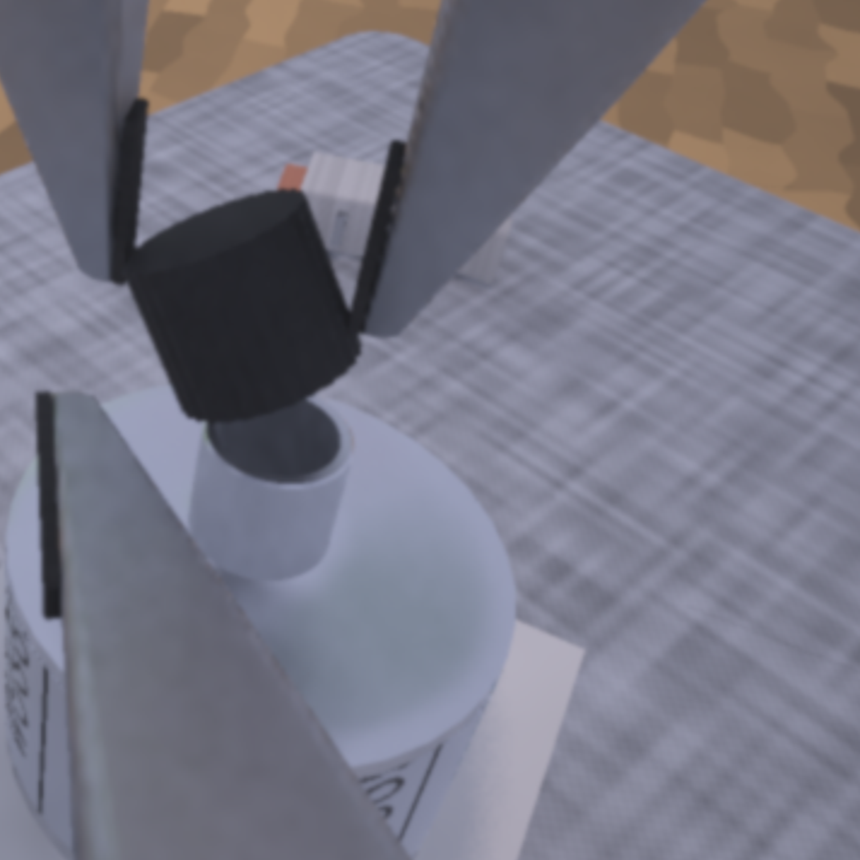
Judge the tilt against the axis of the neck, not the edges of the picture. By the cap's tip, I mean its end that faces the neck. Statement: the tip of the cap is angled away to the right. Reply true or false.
true
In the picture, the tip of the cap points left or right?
right
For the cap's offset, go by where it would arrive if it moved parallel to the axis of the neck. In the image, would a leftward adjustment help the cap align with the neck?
No
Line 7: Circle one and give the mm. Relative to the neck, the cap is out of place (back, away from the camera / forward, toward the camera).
Back, away from the camera, 2.6 mm
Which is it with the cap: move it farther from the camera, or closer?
Move it closer to the camera, 2.6 mm.
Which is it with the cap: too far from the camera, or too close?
Too far from the camera, 2.6 mm.
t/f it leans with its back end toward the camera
false
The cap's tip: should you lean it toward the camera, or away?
away
